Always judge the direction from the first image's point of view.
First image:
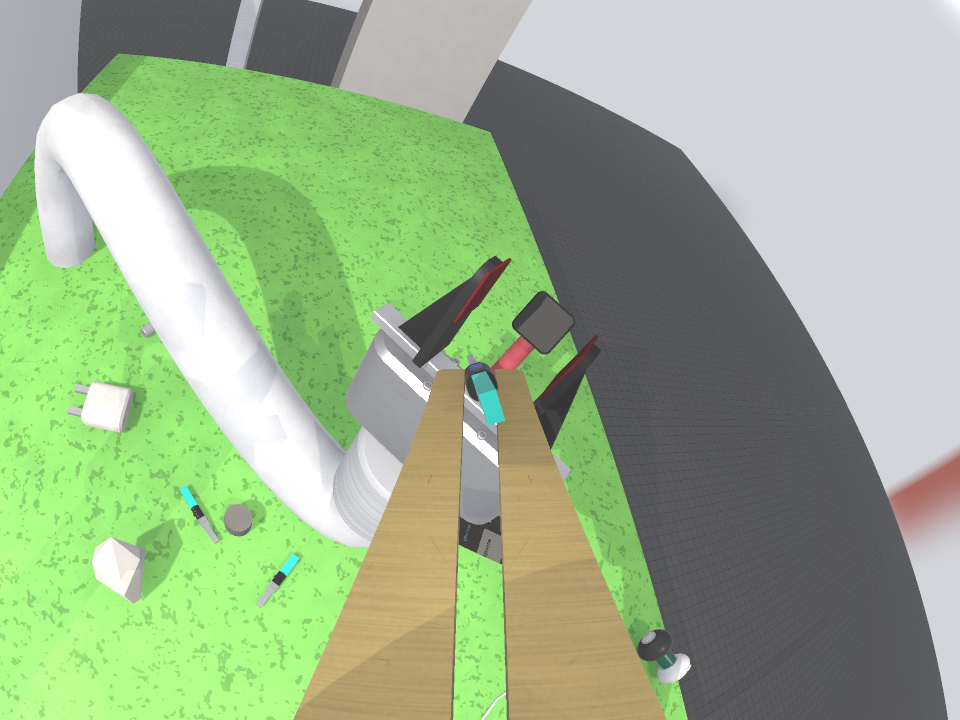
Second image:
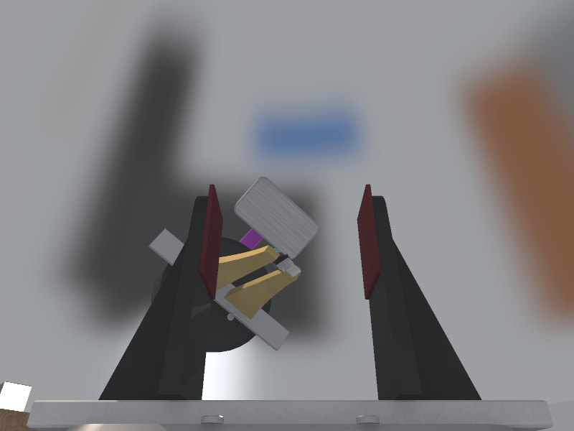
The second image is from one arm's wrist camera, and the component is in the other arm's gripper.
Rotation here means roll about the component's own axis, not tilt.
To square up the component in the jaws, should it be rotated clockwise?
yes
